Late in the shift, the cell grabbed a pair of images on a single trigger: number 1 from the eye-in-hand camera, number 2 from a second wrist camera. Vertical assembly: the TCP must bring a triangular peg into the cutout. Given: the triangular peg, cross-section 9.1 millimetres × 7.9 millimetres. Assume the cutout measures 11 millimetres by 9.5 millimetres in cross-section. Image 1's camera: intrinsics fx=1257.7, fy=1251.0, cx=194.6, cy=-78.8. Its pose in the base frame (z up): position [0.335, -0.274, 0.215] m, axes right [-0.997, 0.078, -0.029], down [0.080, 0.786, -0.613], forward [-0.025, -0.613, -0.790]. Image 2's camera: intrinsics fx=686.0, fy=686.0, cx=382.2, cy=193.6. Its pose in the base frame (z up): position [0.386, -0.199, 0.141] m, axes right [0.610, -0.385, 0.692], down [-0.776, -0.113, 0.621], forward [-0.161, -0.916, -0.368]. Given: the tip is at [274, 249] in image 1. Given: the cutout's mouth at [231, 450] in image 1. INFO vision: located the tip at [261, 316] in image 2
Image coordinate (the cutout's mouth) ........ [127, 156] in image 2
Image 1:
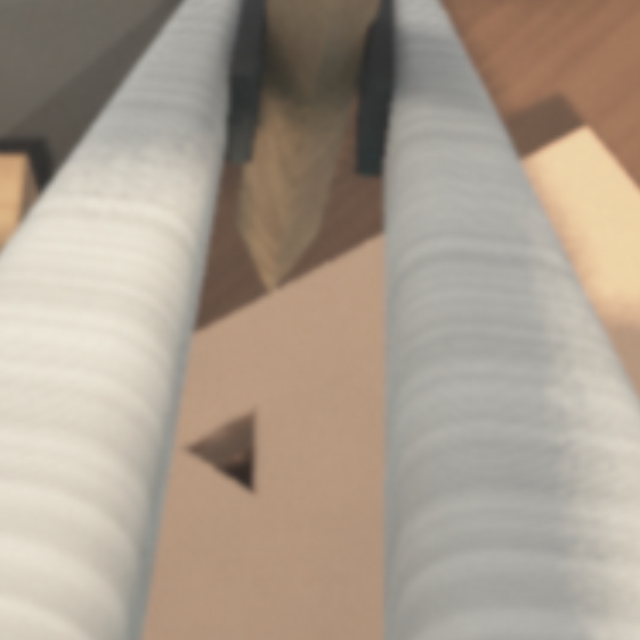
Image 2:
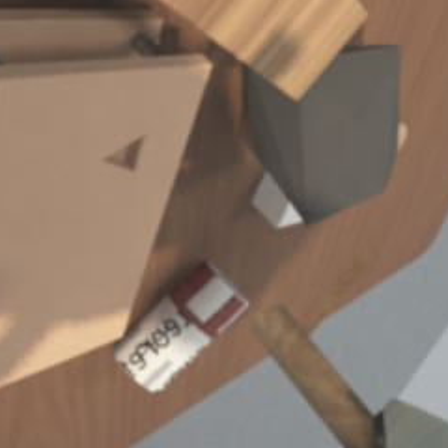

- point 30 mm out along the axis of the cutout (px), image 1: [230, 378]
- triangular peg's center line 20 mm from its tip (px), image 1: [292, 165]
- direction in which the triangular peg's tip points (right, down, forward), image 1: [-0.03, 0.61, 0.79]
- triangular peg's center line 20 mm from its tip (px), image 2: [318, 387]
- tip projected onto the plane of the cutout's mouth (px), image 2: [137, 180]
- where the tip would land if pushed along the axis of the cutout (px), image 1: [267, 388]
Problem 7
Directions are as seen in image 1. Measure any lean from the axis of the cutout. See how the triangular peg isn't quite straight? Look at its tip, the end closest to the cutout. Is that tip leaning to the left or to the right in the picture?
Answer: Left
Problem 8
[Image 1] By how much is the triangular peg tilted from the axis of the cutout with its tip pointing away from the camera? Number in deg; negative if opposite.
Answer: 0
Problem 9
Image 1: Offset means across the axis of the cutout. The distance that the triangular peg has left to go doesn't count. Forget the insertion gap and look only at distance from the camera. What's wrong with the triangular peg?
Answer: Too far from the camera.
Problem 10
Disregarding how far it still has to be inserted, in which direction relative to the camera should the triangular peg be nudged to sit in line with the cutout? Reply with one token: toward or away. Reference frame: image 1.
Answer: toward
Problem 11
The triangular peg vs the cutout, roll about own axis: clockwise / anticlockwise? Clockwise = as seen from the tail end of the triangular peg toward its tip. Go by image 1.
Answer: clockwise
